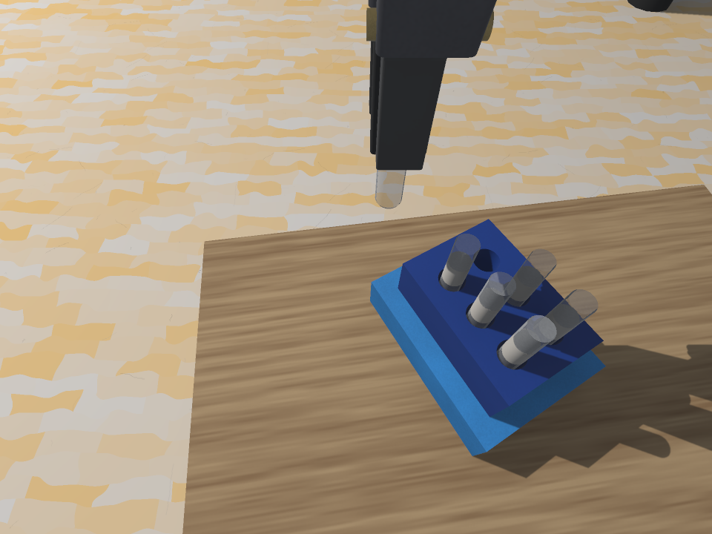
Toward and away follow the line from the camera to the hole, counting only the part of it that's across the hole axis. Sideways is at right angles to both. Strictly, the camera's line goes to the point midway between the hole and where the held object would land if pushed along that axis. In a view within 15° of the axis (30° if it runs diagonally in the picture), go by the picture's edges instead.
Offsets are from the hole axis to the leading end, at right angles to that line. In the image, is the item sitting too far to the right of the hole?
No

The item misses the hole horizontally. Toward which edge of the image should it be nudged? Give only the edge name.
right
